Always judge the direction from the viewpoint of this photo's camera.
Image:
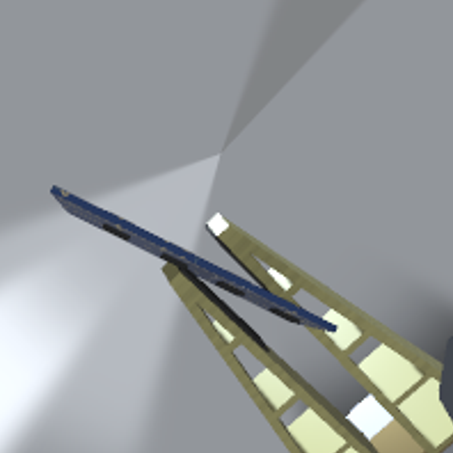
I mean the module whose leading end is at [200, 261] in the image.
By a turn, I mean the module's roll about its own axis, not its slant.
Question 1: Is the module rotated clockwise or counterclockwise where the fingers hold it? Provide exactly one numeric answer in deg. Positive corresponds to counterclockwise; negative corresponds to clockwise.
20
